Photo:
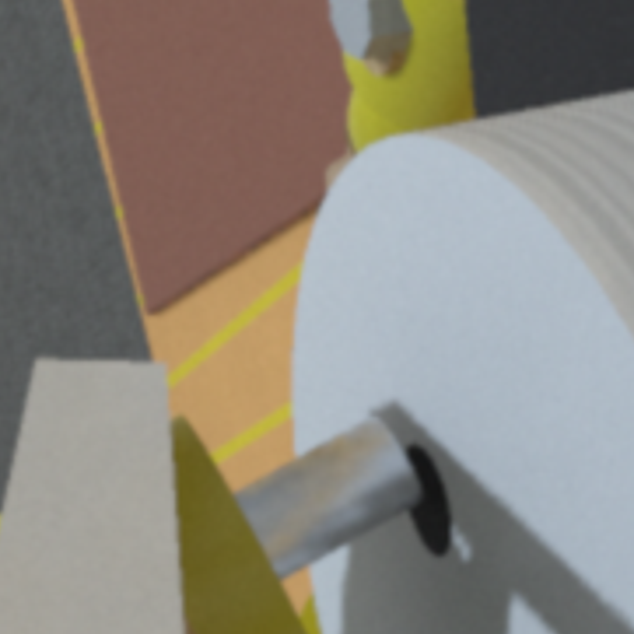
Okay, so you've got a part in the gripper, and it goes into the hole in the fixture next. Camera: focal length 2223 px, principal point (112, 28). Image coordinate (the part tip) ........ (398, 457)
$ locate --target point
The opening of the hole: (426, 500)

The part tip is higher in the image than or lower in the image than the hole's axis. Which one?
higher

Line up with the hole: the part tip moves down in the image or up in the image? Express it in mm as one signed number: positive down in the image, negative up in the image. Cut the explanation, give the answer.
3.0

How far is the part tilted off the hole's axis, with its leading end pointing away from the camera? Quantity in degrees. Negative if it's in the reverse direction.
-13

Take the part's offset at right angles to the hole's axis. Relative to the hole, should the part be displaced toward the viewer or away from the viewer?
Away from the viewer

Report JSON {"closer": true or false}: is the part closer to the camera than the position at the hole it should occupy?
{"closer": true}

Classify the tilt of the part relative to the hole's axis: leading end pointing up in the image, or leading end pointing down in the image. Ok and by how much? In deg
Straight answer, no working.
16° up

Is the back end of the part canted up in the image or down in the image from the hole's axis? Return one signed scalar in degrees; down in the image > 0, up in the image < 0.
16

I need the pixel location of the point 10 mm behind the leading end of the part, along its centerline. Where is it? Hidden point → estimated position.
(262, 533)

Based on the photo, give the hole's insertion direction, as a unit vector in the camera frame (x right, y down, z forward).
[0.95, -0.16, 0.27]

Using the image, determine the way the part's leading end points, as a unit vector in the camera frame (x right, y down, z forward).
[0.88, -0.46, 0.11]

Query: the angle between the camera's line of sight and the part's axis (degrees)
82

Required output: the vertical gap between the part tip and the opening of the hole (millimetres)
1.9

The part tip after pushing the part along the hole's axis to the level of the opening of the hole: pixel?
(425, 451)

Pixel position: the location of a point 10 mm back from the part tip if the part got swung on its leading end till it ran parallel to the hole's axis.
(253, 491)
